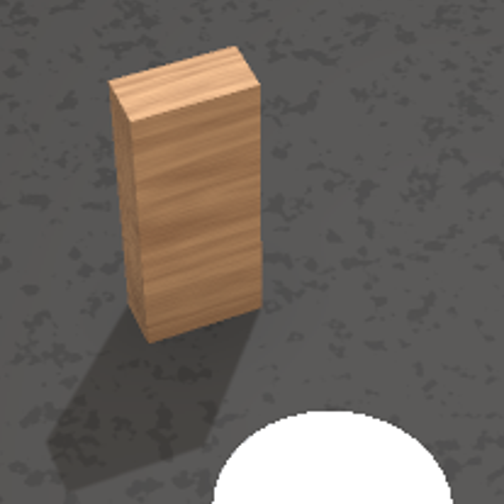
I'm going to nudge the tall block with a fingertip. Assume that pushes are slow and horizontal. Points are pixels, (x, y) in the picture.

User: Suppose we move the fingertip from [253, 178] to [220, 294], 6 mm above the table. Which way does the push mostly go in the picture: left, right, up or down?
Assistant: down

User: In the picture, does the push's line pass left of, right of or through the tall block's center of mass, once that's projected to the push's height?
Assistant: Right of it

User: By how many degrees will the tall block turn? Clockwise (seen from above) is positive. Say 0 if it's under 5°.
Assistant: 28
